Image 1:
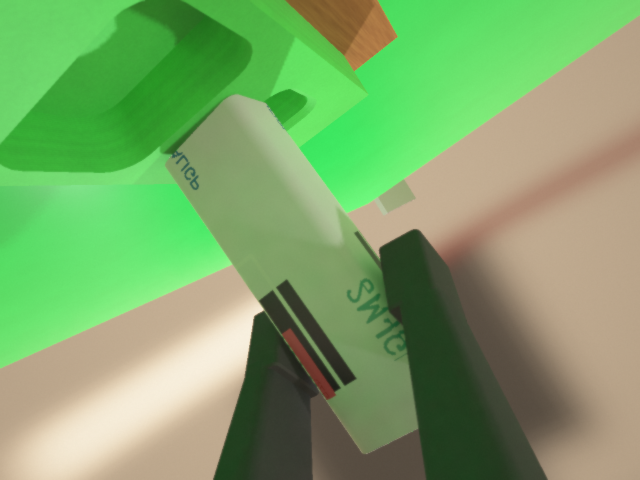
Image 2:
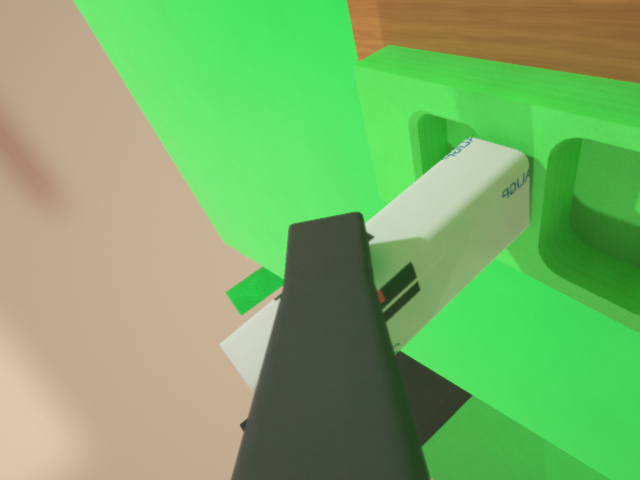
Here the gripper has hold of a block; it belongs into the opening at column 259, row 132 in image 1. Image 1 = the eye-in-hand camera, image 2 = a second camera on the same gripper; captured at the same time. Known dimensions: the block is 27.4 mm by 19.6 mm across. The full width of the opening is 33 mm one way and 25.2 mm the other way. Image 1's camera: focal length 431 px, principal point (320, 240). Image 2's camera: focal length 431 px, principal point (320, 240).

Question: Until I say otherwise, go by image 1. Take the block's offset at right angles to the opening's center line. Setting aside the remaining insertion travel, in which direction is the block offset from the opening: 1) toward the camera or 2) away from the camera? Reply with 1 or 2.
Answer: 1
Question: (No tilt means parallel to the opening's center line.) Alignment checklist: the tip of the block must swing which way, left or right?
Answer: right
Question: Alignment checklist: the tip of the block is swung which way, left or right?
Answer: left
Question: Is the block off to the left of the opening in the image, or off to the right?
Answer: It's off to the left.
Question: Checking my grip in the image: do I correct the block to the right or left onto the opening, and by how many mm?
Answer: Right, 10.5 mm
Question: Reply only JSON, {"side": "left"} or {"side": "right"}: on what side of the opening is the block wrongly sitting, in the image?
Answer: {"side": "left"}
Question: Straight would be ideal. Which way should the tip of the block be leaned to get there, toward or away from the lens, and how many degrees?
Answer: Toward the lens, 2°
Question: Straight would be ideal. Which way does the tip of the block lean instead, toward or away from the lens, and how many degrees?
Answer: Away from the lens, 2°
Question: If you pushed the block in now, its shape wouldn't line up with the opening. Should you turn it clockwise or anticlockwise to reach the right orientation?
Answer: Turn it clockwise.
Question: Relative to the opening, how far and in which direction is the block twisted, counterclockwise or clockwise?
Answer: It's twisted 2° counterclockwise.
